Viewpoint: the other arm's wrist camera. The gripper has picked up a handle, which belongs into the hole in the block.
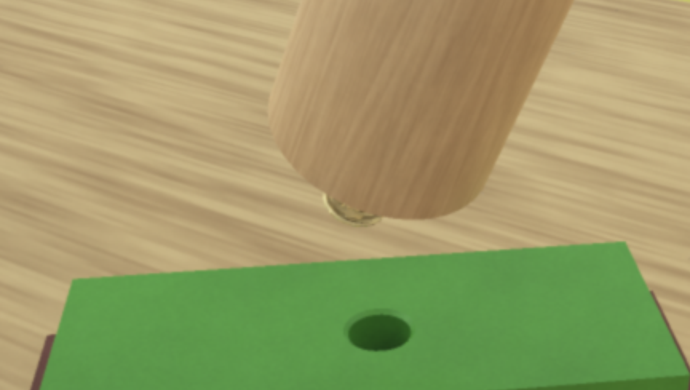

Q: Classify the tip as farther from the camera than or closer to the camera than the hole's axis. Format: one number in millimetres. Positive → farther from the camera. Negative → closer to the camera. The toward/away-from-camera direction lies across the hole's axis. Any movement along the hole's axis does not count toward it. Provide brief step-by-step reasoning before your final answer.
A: Tip at [353, 203], hole at [379, 329]
Gap along the axis ≈ 25.0 mm
Pushed straight in, it lands at [361, 337]
Its miss has a component of 7.2 px closer to the camera
Scale that way ≈ 3.64 px/mm
Offset = 7.2 / 3.64 = 2.0 mm
Answer: -2.0
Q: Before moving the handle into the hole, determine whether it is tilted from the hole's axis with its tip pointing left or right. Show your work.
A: Tip at [353, 203]
30 mm back along its center line: [414, 51]
If it were straight, that would be at [342, 10]
The difference has a component of 69.7 px right
At about 7.54 px/mm, that's 69.7 / 7.54 = 9.2 mm
Its upper end leans asin(9.2 / 30) = 18° that way, so its tip points left
Answer: Left
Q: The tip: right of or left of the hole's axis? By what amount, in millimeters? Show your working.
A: Tip at [353, 203], hole at [379, 329]
Gap along the axis ≈ 25.0 mm
Pushed straight in, it lands at [361, 337]
Its miss has a component of 18.2 px left
Scale that way ≈ 6.13 px/mm
Offset = 18.2 / 6.13 = 3.0 mm
Answer: Left, 3.0 mm
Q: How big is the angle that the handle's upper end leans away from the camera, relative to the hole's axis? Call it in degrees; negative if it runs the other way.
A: -17
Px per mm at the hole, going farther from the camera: 3.6
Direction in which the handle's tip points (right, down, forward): [-0.33, 0.62, 0.72]
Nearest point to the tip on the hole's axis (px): [372, 196]
